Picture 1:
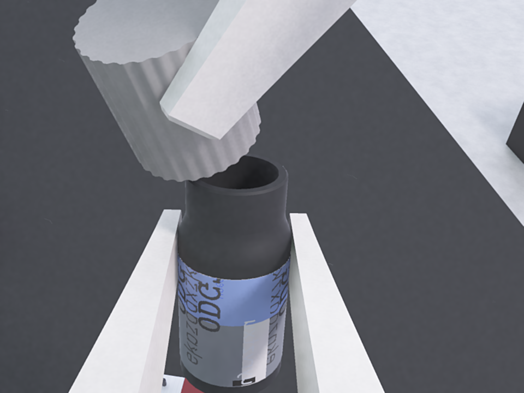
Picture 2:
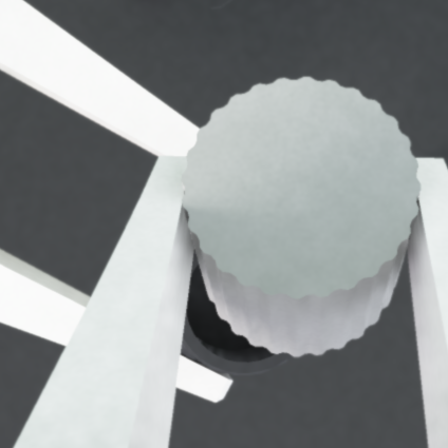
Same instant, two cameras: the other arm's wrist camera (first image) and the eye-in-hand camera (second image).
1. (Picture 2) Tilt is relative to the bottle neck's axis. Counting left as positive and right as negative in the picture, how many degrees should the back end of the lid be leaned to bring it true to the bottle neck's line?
-13°
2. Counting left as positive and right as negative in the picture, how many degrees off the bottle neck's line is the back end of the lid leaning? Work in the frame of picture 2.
13°
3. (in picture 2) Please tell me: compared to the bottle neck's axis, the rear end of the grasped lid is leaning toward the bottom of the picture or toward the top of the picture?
up
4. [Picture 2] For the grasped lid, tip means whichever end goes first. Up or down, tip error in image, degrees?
Down 25°
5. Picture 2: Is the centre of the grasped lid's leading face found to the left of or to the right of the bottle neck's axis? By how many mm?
right, 6.3 mm
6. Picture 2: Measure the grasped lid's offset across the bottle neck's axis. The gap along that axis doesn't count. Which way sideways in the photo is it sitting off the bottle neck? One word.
right
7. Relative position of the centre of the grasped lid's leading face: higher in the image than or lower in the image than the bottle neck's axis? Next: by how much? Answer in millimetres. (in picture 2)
higher, 7.0 mm
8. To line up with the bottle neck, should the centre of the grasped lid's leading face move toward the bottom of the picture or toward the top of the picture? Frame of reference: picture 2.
down
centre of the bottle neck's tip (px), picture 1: (236, 170)
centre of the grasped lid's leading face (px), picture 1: (197, 132)
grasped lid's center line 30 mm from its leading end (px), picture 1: (150, 15)
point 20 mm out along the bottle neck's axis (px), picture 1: (239, 85)
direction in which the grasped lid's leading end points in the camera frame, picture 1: [0.19, 0.62, 0.76]
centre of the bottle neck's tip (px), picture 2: (248, 299)
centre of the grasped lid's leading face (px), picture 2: (301, 259)
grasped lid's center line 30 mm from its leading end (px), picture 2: (301, 183)
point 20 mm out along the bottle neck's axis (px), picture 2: (277, 321)
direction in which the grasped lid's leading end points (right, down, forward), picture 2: [-0.05, 0.42, 0.91]
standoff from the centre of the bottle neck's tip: 8.4 mm
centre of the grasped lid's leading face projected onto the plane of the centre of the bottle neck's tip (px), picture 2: (287, 253)
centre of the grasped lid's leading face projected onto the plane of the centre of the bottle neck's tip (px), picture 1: (197, 166)
